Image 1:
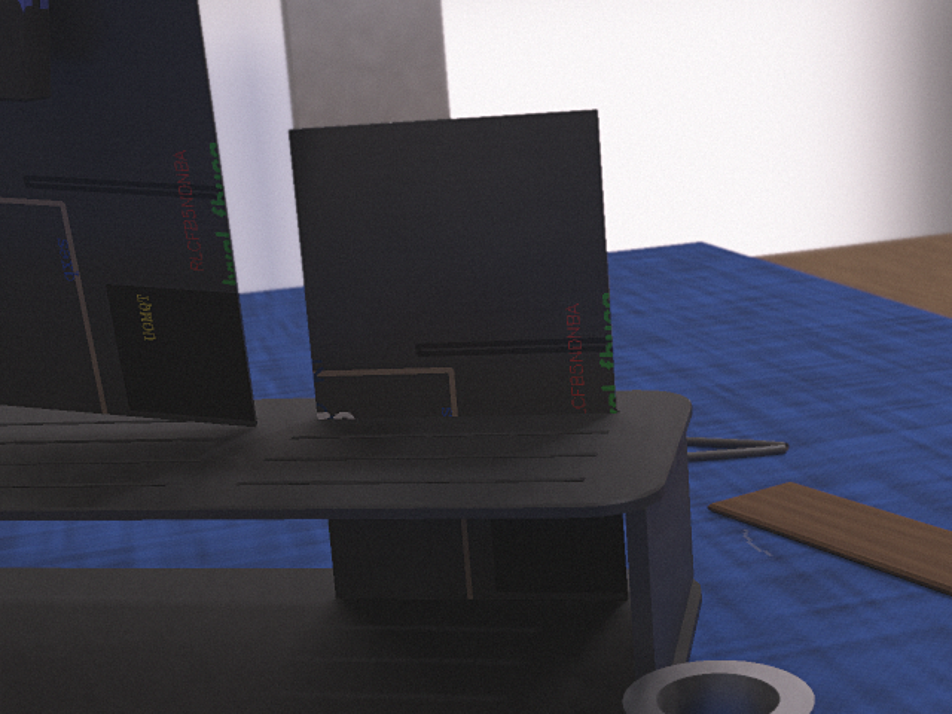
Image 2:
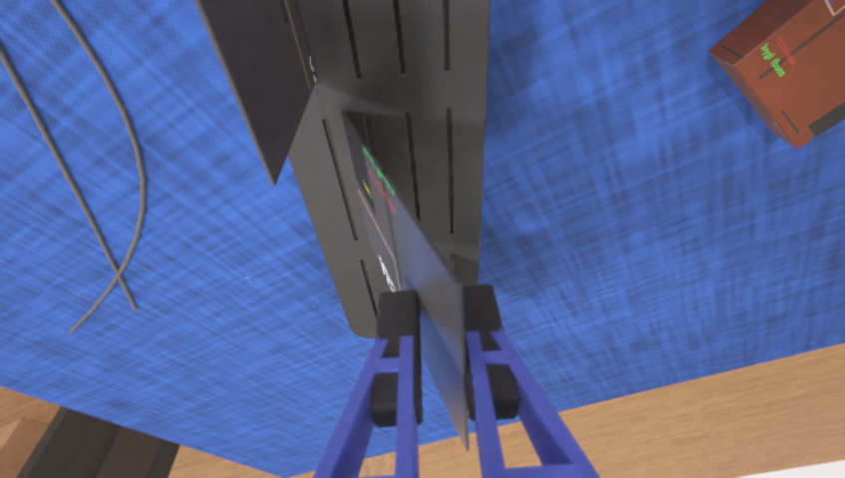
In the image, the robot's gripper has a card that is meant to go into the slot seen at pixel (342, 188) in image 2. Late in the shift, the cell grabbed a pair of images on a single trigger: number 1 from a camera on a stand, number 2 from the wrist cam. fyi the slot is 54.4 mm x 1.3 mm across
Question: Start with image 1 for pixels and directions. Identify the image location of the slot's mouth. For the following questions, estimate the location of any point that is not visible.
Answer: (117, 422)

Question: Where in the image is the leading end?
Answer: (114, 414)

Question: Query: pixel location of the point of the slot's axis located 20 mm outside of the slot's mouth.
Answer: (103, 316)

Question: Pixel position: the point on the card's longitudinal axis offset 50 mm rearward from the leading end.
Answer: (64, 162)

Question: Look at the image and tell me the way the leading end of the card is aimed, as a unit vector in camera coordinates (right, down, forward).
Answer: [0.04, 0.84, 0.54]

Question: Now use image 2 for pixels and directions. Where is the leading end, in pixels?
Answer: (358, 185)

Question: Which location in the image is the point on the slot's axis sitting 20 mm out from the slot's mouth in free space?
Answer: (336, 224)

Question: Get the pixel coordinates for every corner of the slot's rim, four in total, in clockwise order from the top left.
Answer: (323, 122), (327, 122), (357, 238), (354, 239)

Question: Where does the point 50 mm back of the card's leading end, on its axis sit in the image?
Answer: (403, 271)

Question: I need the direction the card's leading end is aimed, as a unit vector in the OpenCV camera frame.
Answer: [-0.36, -0.55, 0.76]

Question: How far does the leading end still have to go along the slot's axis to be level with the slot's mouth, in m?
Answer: 0.0032 m

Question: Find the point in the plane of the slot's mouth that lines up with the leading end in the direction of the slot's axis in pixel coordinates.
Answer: (358, 180)

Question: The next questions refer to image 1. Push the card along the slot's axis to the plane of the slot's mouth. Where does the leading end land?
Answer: (116, 431)

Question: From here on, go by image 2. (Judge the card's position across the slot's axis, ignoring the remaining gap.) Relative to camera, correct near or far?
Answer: Far

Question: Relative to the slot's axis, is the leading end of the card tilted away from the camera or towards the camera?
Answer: Away

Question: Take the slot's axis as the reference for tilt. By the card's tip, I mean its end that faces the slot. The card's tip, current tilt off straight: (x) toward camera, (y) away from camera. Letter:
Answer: y

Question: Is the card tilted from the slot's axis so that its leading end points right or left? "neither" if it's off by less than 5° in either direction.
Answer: Left

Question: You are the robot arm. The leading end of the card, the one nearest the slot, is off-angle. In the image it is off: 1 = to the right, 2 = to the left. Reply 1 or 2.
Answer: 2

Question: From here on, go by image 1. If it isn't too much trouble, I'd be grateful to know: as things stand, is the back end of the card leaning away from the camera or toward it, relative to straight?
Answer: Toward
